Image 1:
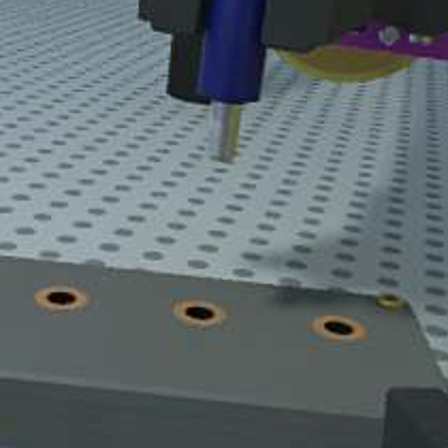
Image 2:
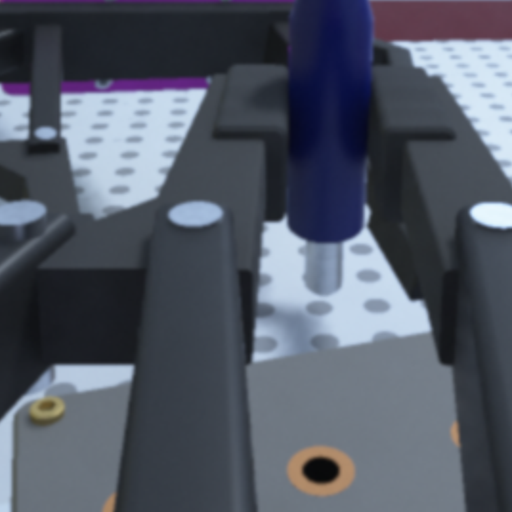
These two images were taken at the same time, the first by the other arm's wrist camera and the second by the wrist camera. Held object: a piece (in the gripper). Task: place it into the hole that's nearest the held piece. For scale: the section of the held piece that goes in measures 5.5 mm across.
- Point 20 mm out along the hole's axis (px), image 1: (211, 217)
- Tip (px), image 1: (219, 159)
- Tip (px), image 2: (323, 287)
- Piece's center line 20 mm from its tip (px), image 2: (327, 165)
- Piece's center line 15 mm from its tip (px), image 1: (231, 73)
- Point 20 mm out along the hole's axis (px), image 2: (323, 354)
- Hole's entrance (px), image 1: (199, 313)
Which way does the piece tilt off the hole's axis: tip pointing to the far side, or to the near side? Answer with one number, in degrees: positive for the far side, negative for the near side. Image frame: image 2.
5.6
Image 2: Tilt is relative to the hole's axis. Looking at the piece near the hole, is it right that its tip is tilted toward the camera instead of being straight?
No
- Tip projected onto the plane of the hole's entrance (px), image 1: (200, 313)
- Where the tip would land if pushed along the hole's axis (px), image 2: (320, 470)
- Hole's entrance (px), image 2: (321, 470)
